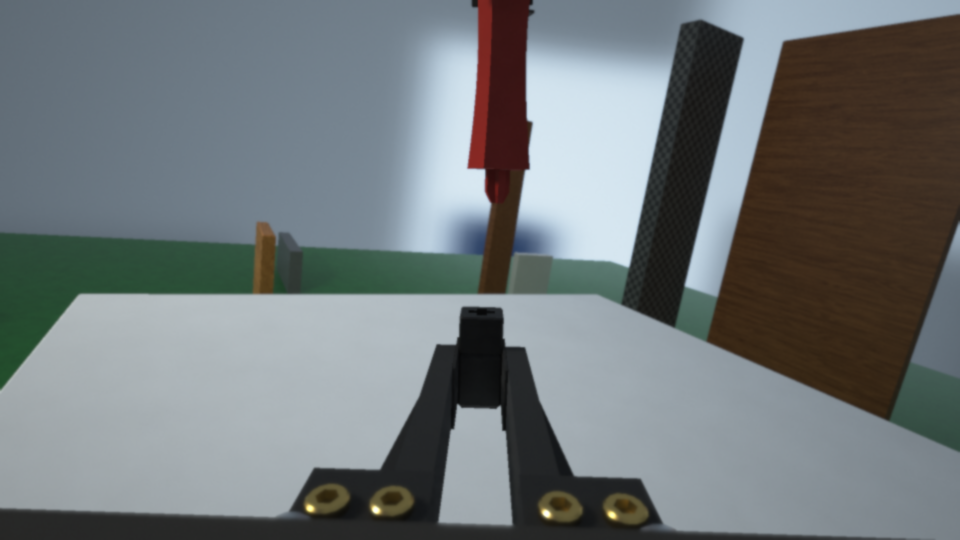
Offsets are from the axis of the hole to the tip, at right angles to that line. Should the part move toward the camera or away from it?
toward

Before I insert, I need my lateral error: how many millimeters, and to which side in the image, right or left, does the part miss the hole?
3 mm, right
